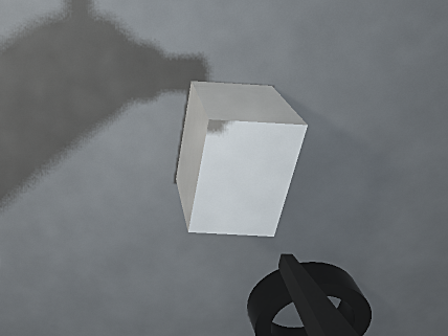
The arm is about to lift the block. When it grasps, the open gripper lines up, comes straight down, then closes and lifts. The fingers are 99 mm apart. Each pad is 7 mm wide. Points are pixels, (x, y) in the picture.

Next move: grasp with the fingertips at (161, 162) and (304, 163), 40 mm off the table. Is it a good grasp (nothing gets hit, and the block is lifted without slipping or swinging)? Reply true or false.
true
